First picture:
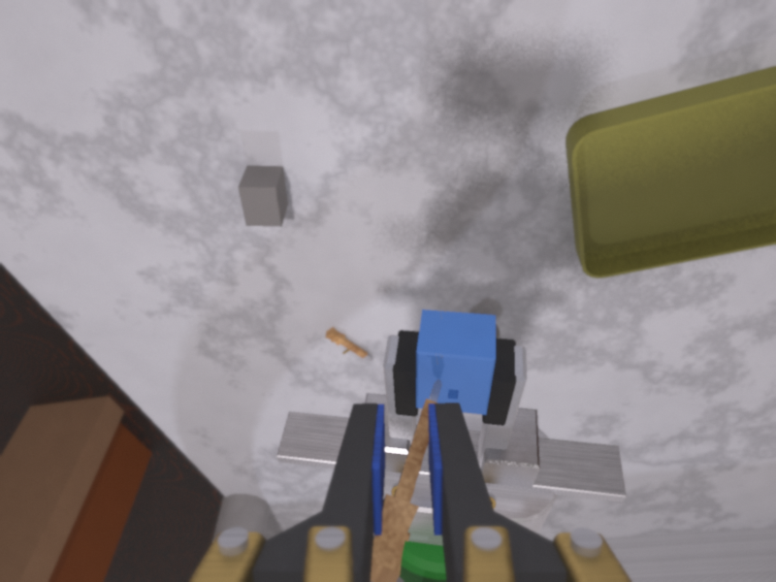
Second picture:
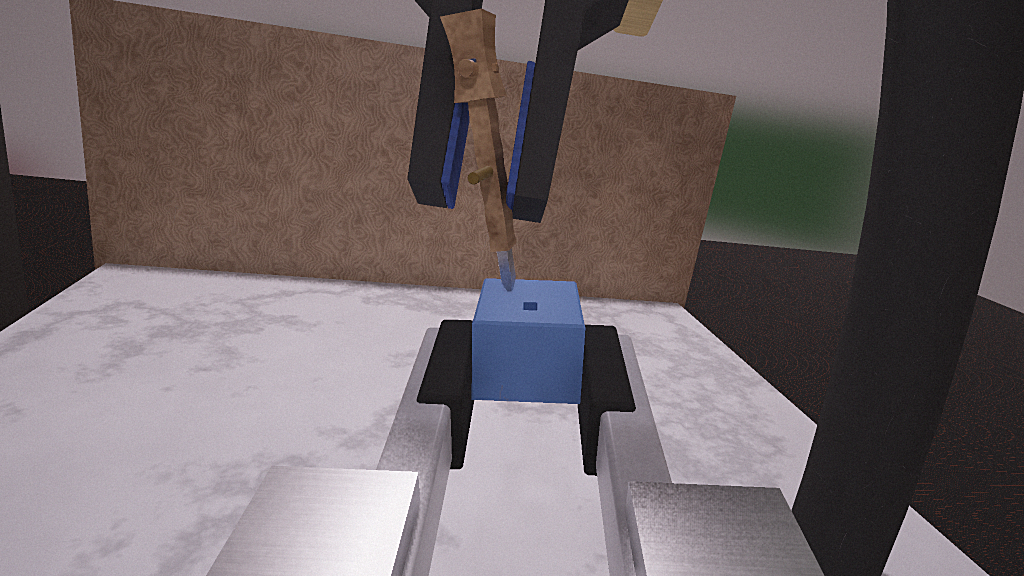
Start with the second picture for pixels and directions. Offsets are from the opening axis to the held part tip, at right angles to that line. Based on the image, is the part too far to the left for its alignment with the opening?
Yes
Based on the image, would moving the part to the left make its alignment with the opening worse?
Yes
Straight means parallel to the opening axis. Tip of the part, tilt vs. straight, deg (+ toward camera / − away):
2°
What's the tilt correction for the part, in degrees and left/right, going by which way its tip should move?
10° left
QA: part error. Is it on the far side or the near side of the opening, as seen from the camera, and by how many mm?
Far side, 6.6 mm
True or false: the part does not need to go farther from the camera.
True
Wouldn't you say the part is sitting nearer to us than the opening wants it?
No
